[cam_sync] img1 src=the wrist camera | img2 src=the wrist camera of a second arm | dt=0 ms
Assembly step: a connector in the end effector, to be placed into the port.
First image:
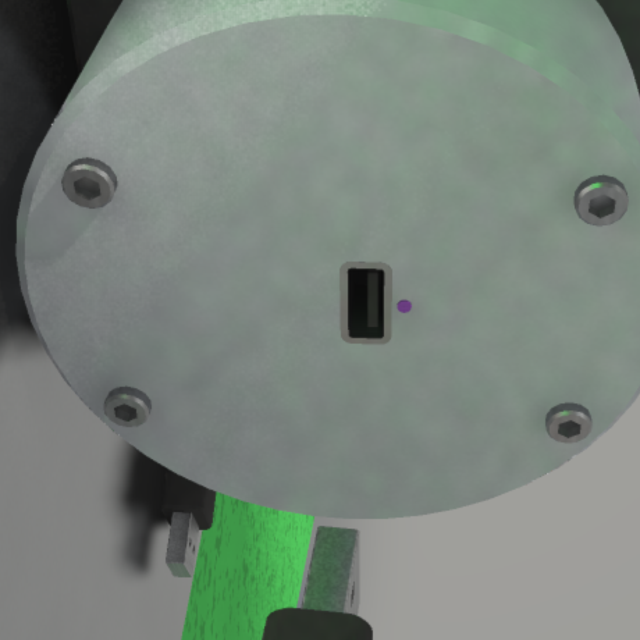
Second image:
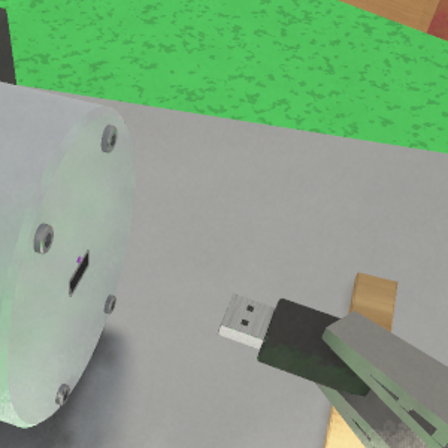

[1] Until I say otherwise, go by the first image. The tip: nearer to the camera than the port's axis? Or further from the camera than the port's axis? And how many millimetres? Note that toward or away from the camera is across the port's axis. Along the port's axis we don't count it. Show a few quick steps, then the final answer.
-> The first image: tip at [339, 563], port at [366, 304]
The second image: tip at [225, 313], port at [79, 273]
Let g be the gap along the axis, d the offset away from the first image's camera, and s the offset to the right in the first image
s ≈ -0.2 mm
In the first image it looks 28.1 mm out along the axis: 0.64 g + 0.77 d = 28.1
In the second image it looks 40.7 mm out along the axis: 0.95 g + 0.21 d - 0.22 s = 40.7
Solving: g = 42.5 mm, d = 1.1 mm
=> Further, 1.1 mm
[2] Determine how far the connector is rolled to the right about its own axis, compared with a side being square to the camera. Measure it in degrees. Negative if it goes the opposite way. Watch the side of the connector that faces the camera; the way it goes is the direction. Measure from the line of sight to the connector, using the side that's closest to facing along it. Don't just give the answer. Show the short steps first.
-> Across its tip, its midline runs from [318, 561] to [360, 565]
Square to the camera, that would run from [319, 559] to [360, 566]
So it's rolled about 7° to the left
=> -7
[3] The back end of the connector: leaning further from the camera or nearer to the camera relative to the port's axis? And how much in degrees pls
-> Nearer, 1°
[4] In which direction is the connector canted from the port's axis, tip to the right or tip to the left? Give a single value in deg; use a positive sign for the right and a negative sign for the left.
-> 4
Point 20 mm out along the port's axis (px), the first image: [356, 407]
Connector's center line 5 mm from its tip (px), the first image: [332, 602]
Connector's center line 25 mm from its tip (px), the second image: [315, 345]
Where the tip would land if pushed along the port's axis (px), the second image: [81, 271]
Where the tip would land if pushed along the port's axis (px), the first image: [363, 310]
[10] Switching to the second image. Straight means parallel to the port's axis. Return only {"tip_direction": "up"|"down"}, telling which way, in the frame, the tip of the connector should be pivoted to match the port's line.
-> {"tip_direction": "down"}
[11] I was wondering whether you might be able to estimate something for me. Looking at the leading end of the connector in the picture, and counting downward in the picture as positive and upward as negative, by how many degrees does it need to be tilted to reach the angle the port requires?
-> +3°
